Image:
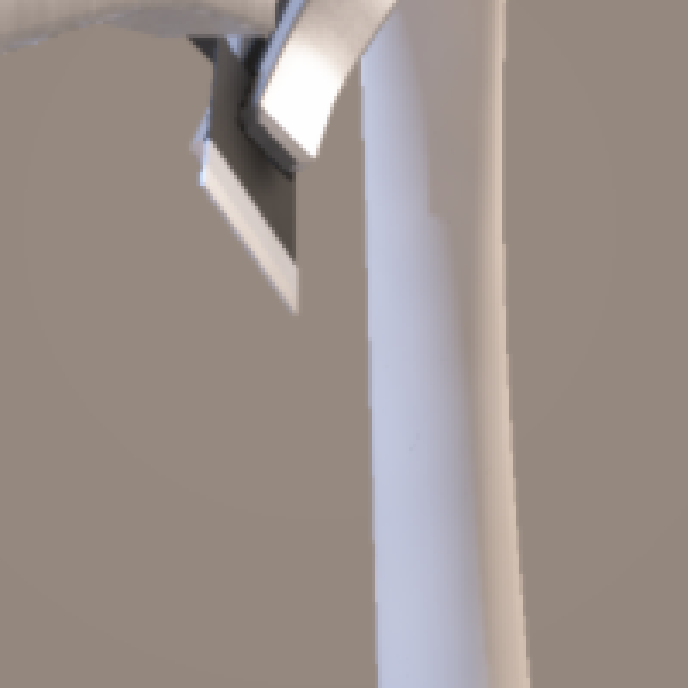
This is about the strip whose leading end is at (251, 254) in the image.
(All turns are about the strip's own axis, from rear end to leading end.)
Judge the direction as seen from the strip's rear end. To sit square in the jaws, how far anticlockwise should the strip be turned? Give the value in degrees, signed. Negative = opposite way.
-17
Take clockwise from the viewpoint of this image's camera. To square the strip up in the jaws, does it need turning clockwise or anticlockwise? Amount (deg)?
17° anticlockwise
